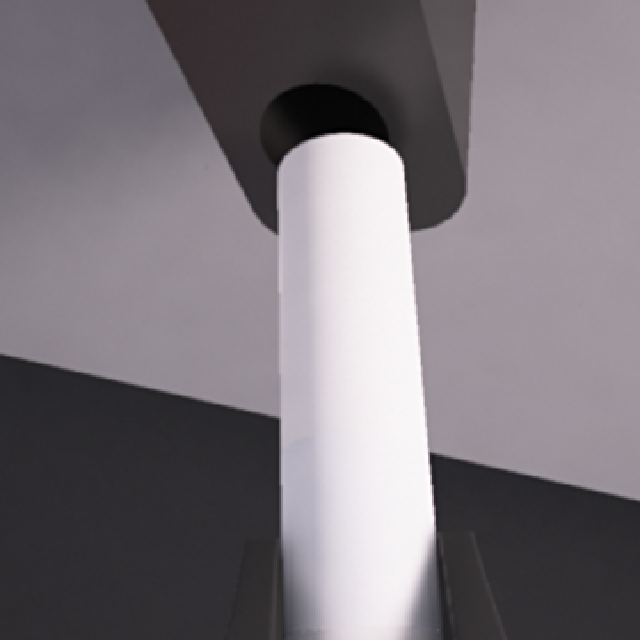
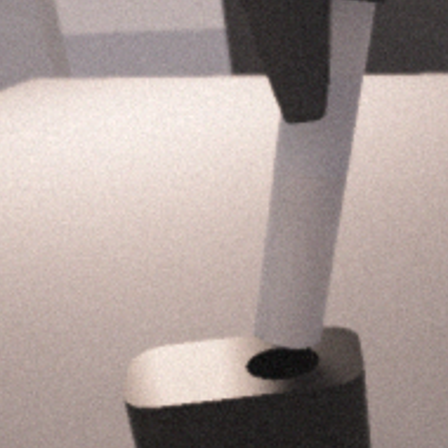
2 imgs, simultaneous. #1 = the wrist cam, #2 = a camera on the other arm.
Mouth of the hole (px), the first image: (324, 139)
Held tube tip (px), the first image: (340, 170)
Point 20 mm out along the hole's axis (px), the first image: (309, 209)
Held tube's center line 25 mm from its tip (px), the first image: (345, 284)
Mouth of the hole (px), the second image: (282, 362)
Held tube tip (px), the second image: (286, 337)
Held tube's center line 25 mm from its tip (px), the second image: (296, 266)
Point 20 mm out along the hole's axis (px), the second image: (275, 308)
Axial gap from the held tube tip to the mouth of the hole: 7.5 mm
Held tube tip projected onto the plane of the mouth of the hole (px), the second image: (289, 357)
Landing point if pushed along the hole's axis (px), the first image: (345, 145)
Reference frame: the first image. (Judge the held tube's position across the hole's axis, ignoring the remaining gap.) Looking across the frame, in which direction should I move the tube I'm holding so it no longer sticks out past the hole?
To the left.
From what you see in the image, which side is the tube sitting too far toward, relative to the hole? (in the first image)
The right
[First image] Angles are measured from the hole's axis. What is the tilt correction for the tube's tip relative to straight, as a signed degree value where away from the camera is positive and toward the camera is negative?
+11.0°
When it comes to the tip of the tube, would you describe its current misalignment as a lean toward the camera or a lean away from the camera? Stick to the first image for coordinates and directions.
Toward
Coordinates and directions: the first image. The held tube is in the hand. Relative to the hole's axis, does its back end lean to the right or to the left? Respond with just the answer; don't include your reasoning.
Right
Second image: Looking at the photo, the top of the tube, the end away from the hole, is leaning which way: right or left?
right
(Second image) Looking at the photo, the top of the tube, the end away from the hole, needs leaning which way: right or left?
left
